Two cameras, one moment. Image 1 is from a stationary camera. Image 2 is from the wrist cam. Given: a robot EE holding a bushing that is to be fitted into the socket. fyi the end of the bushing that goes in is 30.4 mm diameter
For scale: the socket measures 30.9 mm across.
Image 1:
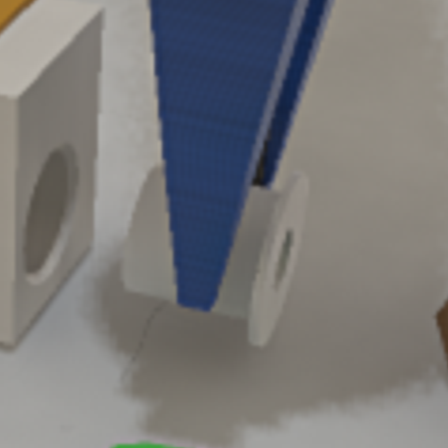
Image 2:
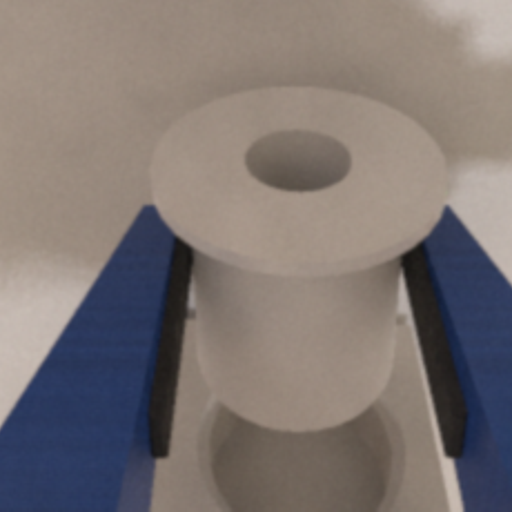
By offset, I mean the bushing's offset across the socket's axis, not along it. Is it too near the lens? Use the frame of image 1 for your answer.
No

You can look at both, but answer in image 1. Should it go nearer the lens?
Yes

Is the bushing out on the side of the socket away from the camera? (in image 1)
Yes

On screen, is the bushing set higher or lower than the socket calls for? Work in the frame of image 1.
higher

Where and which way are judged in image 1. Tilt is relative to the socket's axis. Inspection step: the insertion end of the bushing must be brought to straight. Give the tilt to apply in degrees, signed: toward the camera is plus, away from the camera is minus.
-3°
